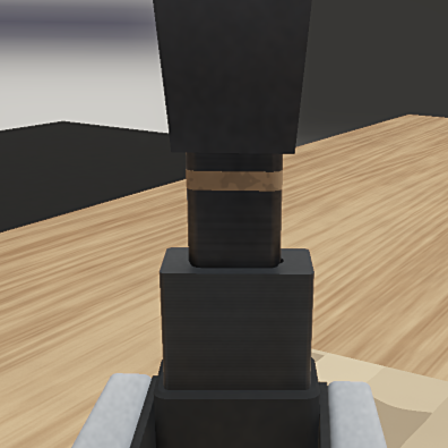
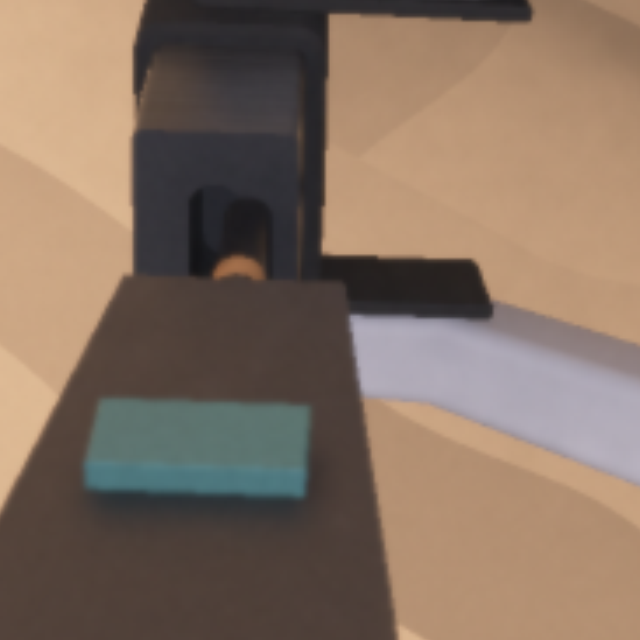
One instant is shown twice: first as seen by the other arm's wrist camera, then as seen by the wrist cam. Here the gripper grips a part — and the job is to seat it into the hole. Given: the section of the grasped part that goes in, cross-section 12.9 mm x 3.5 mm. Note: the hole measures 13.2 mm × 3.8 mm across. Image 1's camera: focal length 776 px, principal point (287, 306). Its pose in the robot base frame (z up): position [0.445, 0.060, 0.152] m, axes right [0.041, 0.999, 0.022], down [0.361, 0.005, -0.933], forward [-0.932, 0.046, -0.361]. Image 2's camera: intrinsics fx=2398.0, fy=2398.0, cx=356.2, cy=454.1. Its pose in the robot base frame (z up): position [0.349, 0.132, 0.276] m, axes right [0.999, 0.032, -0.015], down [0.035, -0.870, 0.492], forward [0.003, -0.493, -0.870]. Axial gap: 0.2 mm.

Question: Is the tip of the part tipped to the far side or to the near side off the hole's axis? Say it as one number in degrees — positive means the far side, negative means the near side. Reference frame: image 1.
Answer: -1

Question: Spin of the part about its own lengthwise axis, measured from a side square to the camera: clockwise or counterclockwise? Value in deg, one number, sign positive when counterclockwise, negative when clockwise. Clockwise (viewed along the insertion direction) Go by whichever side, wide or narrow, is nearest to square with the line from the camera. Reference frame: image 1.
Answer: -1

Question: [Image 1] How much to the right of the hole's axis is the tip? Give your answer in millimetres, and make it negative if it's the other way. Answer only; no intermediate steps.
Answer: -0.4

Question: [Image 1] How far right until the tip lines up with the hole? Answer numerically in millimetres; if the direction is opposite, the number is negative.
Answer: 0.4

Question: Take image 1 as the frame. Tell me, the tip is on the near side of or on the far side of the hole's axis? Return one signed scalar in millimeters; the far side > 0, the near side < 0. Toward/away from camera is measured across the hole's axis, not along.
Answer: -2.4
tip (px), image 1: (234, 264)
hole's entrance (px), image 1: (237, 260)
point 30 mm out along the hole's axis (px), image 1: (237, 37)
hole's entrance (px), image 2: (215, 268)
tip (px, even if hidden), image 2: (248, 275)
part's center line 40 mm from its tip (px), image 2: (207, 569)
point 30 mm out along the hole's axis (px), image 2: (185, 475)
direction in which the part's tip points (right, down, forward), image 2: [0.02, -0.49, 0.87]
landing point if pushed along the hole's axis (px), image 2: (248, 274)
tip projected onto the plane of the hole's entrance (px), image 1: (234, 265)
